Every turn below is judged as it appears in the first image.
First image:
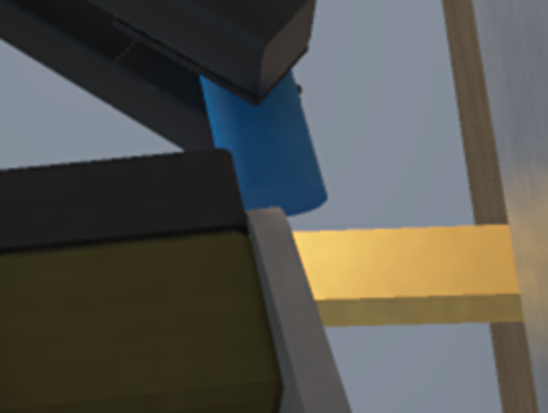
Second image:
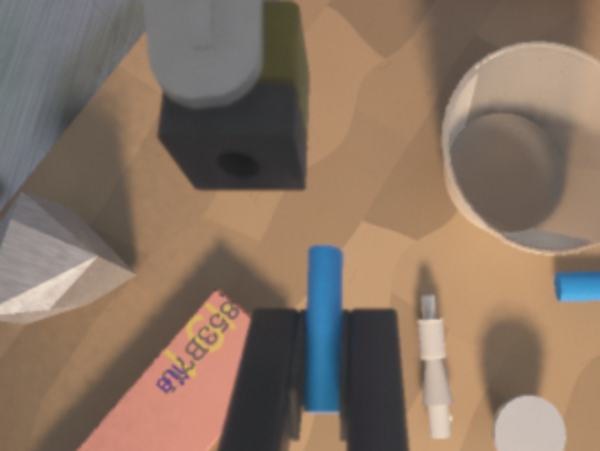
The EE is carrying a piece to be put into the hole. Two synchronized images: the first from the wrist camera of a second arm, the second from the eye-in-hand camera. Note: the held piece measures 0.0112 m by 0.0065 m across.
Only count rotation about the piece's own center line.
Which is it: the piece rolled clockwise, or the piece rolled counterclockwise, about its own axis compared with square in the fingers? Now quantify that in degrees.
Clockwise, 6°

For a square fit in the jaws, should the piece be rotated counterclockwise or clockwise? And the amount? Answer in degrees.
Counterclockwise, 6°
